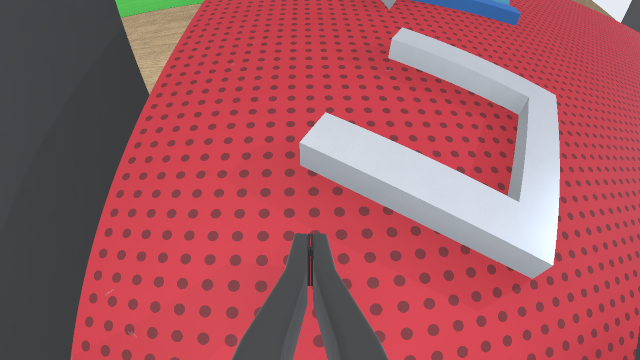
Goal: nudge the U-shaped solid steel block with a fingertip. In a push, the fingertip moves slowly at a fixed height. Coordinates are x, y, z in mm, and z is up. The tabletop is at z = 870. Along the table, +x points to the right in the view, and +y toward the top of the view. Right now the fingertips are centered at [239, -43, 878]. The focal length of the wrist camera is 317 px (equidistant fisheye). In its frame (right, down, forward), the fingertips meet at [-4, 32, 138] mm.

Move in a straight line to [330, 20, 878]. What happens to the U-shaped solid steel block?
It slides along with almost no turn.

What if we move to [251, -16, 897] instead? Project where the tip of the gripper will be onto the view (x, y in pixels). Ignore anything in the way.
[339, 177]

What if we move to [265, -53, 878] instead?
[371, 272]

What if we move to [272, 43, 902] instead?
[373, 86]
